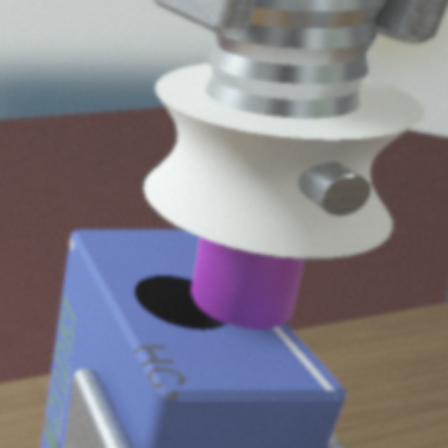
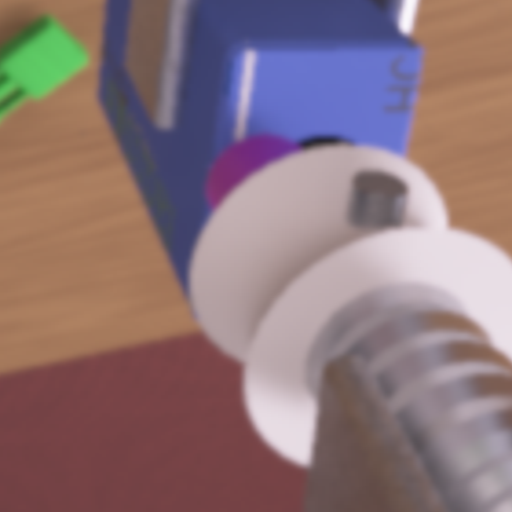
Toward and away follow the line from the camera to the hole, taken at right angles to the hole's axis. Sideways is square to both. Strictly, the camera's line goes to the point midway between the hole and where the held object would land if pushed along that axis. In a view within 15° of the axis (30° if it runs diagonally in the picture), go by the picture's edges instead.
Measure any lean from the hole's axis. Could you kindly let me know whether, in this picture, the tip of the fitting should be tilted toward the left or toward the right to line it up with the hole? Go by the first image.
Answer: The tip should be tilted toward the left.
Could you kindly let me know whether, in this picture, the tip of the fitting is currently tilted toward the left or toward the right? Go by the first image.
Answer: The tip is tilted toward the right.
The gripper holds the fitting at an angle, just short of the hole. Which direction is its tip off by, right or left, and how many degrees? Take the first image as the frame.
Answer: Right, 3 degrees
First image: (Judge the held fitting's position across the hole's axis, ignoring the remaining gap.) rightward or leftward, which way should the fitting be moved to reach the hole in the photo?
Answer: leftward
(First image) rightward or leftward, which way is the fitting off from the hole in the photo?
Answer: rightward
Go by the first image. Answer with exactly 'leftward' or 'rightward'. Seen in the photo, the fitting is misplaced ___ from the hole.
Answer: rightward
